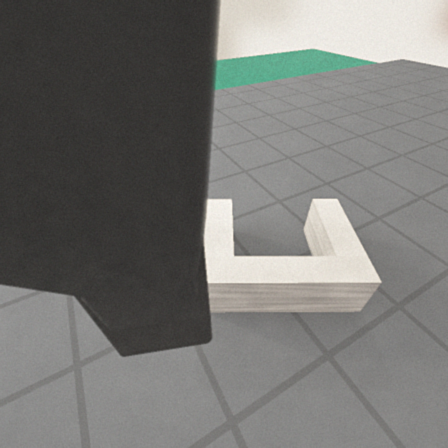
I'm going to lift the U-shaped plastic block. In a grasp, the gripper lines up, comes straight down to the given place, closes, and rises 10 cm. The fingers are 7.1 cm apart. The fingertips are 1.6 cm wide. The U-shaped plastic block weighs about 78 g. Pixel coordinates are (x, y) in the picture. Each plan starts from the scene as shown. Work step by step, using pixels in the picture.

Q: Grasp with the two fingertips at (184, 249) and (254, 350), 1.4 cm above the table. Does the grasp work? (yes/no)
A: Way in: clear.
The fingers overlap it by 1.5 cm from their tips.
They meet a corner or a slope.
That's too steep for friction to hold.
Answer: no

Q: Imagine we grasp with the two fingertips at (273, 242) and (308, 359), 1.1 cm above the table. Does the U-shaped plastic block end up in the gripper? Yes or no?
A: Way in: clear.
The fingers overlap it by 1.8 cm from their tips.
Width at the pads: 1.6 cm
Once gripped, the pads press on it head-on.
Weight: about 78 g
Center of mass: (278, 259), 1.7 cm horizontally from the middle of where it's gripped
The pads can hold that.
Answer: Yes

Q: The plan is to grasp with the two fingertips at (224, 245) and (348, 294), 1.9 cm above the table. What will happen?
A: Way in: a finger hits the U-shaped plastic block at (228, 224).
Answer: A finger hits the U-shaped plastic block on the way in.

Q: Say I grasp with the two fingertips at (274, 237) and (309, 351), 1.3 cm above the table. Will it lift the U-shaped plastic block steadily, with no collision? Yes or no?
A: Way in: clear.
The fingers overlap it by 1.6 cm from their tips.
Width at the pads: 1.7 cm
Once gripped, the pads press on it head-on.
Weight: about 78 g
Center of mass: (278, 259), 1.7 cm horizontally from the middle of where it's gripped
The pads can hold that.
Answer: Yes

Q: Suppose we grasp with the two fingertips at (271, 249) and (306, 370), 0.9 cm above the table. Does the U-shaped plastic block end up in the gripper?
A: Way in: clear.
The fingers overlap it by 2.0 cm from their tips.
Width at the pads: 1.6 cm
Once gripped, the pads press on it head-on.
Weight: about 78 g
Center of mass: (278, 259), 1.7 cm horizontally from the middle of where it's gripped
The pads can hold that.
Answer: Yes.

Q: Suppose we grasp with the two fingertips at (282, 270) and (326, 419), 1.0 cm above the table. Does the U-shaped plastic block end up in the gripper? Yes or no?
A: Way in: clear.
The fingers overlap it by 1.9 cm from their tips.
Width at the pads: 1.6 cm
Once gripped, the pads press on it head-on.
Weight: about 78 g
Center of mass: (278, 259), 1.7 cm horizontally from the middle of where it's gripped
The pads can hold that.
Answer: Yes
